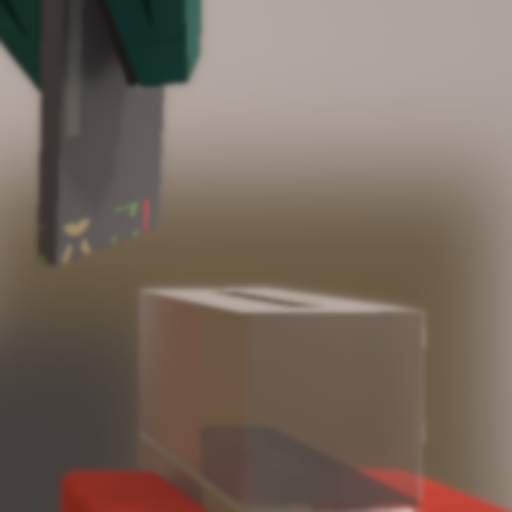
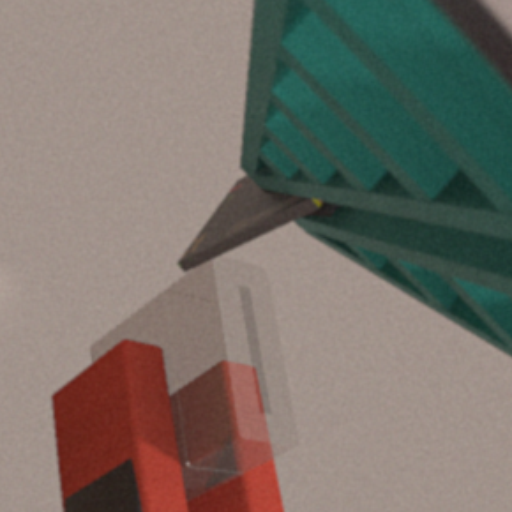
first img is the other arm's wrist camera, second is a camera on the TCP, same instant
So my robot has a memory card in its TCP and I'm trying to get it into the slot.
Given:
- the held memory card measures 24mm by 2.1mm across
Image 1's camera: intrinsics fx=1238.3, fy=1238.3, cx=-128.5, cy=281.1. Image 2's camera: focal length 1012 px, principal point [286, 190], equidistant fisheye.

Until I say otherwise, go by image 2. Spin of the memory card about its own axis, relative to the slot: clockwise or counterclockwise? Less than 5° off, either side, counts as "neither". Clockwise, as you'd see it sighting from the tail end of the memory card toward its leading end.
clockwise
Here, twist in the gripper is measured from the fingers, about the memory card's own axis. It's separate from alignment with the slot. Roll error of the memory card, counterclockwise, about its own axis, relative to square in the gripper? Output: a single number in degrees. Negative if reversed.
0
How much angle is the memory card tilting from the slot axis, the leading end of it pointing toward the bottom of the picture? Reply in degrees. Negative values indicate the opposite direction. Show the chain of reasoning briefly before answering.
Leading end at [211, 224]
10 mm back along its center line: [248, 205]
If it were straight, that would be at [248, 196]
The difference has a component of 8.5 px toward the bottom of the picture
At about 5.95 px/mm, that's 8.5 / 5.95 = 1.4 mm
Its tail end leans asin(1.4 / 10) = 8° that way, so its leading end points toward the top of the picture
So: -8
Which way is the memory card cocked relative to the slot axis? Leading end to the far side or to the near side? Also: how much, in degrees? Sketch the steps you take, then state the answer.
If it were straight, the memory card would be seen about 52° from end-on
It's seen about 45° from end-on
Its tail end leans 52 - 45 = 7° to the near side, so its leading end points to the far side
So: far side, 7°
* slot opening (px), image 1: [259, 298]
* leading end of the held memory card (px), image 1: [101, 244]
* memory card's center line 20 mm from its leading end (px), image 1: [109, 43]
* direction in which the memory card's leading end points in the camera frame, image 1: [0.01, 0.98, 0.22]
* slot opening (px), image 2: [254, 348]
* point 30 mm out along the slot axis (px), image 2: [378, 268]
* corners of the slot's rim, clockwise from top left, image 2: [238, 284], [249, 287], [271, 414], [259, 412]
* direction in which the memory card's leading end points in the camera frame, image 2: [-0.68, 0.35, 0.65]
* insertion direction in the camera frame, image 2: [-0.66, 0.50, 0.56]
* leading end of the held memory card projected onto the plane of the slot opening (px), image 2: [195, 236]
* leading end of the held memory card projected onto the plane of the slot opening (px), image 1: [101, 288]
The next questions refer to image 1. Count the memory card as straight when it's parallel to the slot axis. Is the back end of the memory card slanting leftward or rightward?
It slants rightward.
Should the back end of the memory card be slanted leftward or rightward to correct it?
It should be slanted leftward.
